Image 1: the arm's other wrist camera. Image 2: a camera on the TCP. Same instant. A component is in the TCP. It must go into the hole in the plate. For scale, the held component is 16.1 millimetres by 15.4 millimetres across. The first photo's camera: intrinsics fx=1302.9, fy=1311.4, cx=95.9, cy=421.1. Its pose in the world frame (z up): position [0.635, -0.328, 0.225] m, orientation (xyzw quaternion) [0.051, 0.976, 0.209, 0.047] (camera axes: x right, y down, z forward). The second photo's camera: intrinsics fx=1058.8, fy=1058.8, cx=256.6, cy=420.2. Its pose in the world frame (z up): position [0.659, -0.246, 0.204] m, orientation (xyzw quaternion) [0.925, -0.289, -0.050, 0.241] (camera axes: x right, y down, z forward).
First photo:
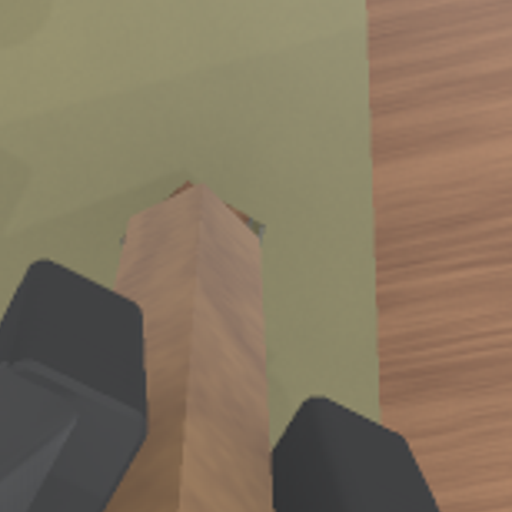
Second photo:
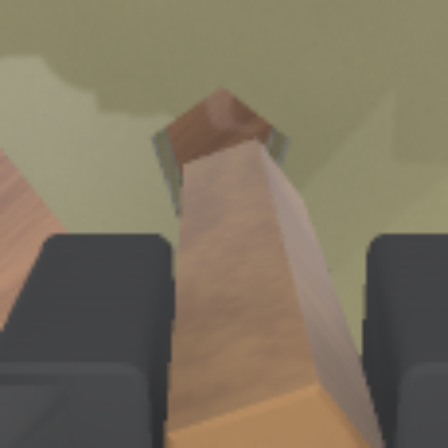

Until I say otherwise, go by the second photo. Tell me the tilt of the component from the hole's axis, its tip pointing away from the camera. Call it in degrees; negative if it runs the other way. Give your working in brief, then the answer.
If it were straight, the component would be seen about 17° from end-on
It's seen about 14° from end-on
Its back end leans 17 - 14 = 3° closer to the camera, so its tip points farther from the camera
So: 3
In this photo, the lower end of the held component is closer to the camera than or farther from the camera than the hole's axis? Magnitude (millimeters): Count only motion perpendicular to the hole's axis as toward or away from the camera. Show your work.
The second photo: tip at (237, 200), hole at (220, 161)
The first photo: tip at (191, 247), hole at (194, 255)
Let g be the gap along the axis, d the offset away from the second photo's camera, and s the offset to the right in the second photo
s ≈ 1.9 mm
In the second photo it looks 5.0 mm out along the axis: 0.25 g + 0.97 d - 0.02 s = 5.0
In the first photo it looks -1.1 mm out along the axis: 0.29 g - 0.87 d - 0.4 s = -1.1
Solving: g = 8.1 mm, d = 3.1 mm
So: 3.1 mm farther
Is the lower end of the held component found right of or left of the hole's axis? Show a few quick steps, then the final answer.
Tip at (237, 200), hole at (220, 161)
Gap along the axis ≈ 8.1 mm
Pushed straight in, it lands at (236, 183)
Its miss has a component of 13.7 px right
Scale that way ≈ 7.3 px/mm
Offset = 13.7 / 7.3 = 1.9 mm
So: Right
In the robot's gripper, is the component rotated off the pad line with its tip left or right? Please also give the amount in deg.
3° left
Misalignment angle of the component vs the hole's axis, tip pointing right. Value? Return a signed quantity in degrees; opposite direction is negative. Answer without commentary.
0
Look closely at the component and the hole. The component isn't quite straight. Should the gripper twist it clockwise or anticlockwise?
anticlockwise
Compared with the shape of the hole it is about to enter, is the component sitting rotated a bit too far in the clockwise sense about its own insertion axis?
Yes
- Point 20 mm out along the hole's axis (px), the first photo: (193, 307)
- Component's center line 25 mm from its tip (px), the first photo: (184, 325)
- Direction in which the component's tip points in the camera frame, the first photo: [0.09, -0.45, 0.89]
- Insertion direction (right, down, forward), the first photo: [0.07, -0.41, 0.91]
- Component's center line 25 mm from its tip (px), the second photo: (245, 255)
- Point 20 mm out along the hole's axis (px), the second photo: (223, 205)
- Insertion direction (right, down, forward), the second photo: [-0.05, -0.47, 0.88]
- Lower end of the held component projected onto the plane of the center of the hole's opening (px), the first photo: (191, 228)
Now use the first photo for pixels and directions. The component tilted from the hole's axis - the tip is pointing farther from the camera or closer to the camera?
Closer
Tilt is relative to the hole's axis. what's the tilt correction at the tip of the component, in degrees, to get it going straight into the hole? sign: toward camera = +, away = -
-2°
